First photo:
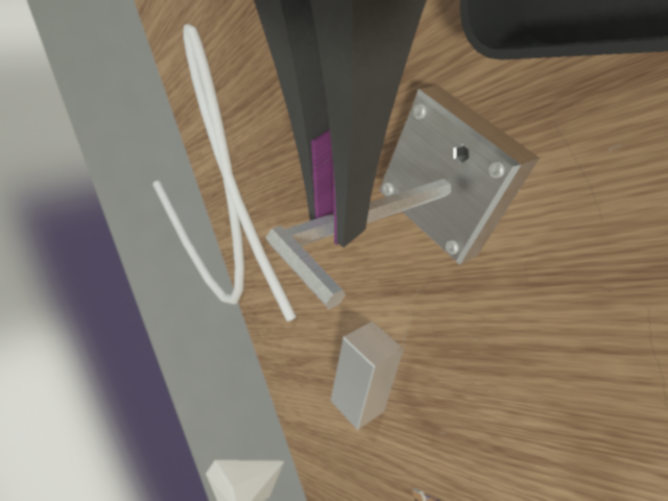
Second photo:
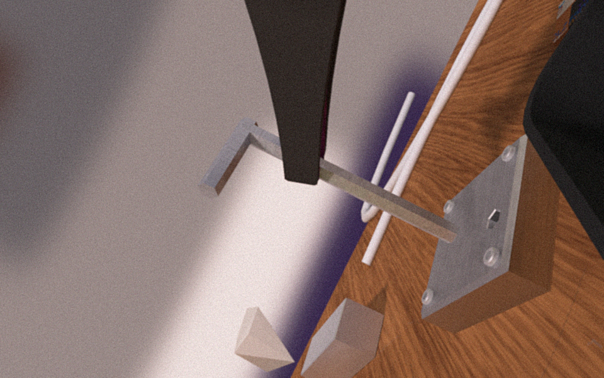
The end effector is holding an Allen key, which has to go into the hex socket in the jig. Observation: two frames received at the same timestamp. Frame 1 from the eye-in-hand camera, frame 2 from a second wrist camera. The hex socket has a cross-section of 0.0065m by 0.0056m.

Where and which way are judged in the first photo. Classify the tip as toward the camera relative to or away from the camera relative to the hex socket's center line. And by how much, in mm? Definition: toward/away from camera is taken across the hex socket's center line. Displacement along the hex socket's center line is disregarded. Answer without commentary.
Away, 7 mm
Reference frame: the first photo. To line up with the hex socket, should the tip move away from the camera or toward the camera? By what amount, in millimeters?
Toward, 7 mm
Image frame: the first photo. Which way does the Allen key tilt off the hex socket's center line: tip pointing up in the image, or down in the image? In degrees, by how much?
Down, 1 degree
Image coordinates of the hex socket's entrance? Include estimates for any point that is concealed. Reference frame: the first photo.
[461, 153]
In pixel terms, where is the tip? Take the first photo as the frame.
[445, 187]
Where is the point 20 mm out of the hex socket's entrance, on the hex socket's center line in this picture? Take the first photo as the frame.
[423, 165]
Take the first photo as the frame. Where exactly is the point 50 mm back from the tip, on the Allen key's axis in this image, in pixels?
[336, 223]
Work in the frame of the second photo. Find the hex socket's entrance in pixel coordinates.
[493, 219]
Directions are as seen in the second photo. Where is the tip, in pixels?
[454, 235]
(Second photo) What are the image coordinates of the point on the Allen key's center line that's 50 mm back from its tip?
[304, 160]
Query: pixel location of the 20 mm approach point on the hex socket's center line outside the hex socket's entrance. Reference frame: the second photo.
[429, 189]
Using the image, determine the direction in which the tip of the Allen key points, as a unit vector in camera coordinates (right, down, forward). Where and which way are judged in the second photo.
[0.90, 0.44, 0.01]
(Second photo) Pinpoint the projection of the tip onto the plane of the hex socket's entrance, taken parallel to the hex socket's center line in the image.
[470, 242]
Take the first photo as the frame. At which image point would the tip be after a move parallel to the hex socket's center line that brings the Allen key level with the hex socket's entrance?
[454, 183]
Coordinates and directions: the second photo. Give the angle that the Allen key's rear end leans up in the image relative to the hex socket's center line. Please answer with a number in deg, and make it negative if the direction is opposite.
1
